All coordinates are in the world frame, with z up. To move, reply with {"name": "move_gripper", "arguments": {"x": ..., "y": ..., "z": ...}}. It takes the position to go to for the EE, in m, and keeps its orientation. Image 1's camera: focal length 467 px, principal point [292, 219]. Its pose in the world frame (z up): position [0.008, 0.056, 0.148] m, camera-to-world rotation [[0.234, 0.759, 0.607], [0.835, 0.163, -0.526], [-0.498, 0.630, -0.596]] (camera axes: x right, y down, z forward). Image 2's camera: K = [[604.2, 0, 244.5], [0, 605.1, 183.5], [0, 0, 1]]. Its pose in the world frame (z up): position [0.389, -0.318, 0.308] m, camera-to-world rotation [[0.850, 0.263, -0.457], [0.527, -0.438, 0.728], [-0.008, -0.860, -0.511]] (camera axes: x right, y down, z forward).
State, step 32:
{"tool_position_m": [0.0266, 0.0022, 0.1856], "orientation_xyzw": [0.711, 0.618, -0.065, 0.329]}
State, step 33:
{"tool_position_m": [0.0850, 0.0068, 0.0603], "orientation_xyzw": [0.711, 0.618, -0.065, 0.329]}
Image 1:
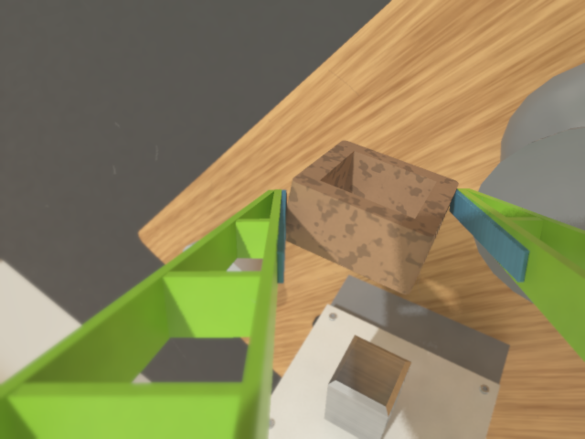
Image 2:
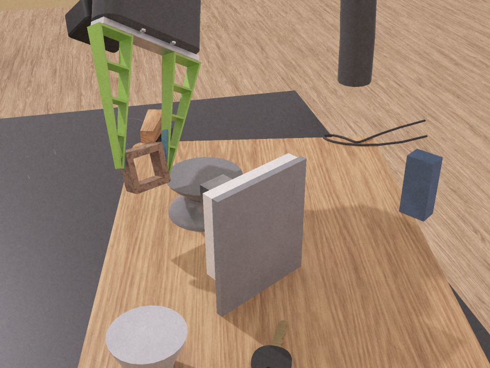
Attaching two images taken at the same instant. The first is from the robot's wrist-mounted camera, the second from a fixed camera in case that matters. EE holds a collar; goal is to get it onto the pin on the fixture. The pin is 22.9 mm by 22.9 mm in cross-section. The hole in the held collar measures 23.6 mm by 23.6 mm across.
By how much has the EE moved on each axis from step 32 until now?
[0.0584, 0.0046, -0.1253]
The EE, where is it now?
[0.0850, 0.0068, 0.0603]
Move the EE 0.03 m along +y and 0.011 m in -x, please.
{"name": "move_gripper", "arguments": {"x": 0.0740, "y": 0.0368, "z": 0.0603}}
